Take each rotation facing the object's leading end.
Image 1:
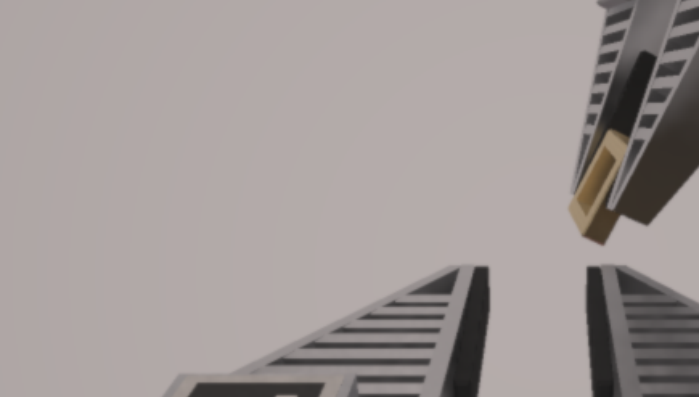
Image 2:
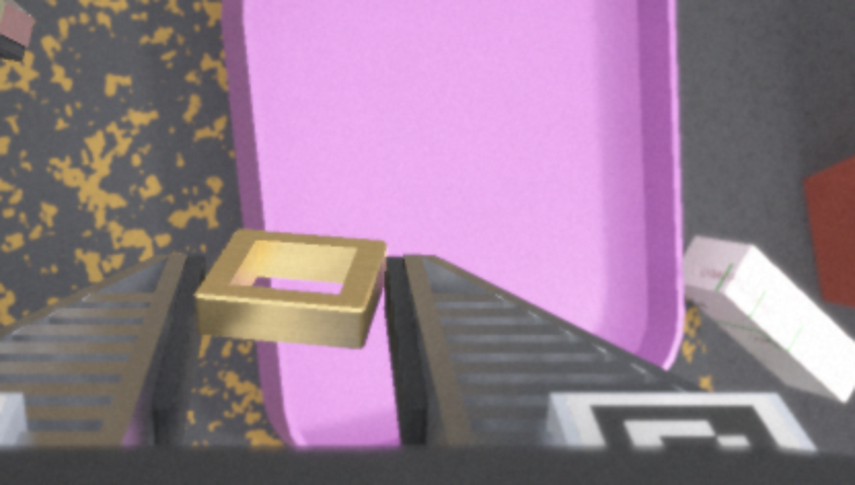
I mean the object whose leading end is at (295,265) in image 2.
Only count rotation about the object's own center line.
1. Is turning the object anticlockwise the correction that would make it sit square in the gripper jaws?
yes
